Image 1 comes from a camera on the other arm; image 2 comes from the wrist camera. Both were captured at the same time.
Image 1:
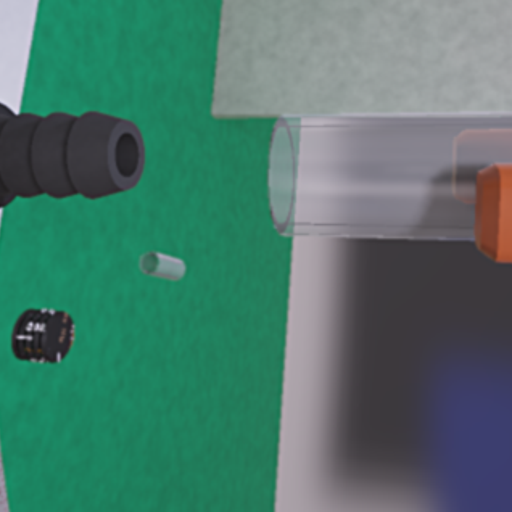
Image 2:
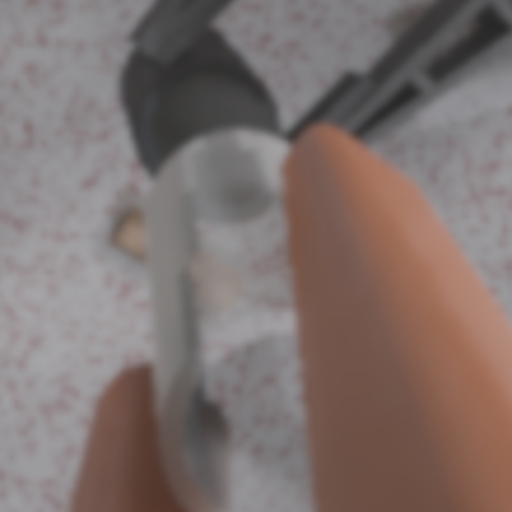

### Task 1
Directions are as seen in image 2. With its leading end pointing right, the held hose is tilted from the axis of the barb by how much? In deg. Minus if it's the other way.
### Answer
2.9
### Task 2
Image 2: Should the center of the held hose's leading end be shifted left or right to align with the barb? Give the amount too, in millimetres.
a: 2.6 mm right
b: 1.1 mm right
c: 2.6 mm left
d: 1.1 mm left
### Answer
a
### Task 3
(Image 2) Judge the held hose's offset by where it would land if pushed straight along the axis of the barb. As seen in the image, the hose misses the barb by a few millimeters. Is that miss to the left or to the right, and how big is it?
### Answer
To the left, 2.6 mm
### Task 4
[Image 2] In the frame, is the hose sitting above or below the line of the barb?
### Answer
Above
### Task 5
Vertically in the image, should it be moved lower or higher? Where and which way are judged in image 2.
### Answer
Lower
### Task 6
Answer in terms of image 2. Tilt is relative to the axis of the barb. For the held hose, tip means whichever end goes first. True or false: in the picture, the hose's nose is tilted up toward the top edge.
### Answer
True
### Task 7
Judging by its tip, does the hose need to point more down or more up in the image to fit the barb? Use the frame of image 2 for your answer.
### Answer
down
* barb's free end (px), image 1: x=127, y=154
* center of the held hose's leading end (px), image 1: x=282, y=174
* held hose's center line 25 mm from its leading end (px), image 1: x=456, y=175
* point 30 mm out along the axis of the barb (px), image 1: x=312, y=154
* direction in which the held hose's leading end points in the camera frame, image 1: [-0.98, 0.00, 0.20]
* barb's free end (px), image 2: x=231, y=176
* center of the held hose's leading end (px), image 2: x=236, y=219
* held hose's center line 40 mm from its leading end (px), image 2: x=276, y=381
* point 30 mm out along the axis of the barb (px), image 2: x=270, y=249
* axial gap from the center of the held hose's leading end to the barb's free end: 25.2 mm
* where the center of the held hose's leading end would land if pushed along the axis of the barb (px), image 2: x=208, y=162
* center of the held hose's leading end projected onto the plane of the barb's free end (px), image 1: x=130, y=173
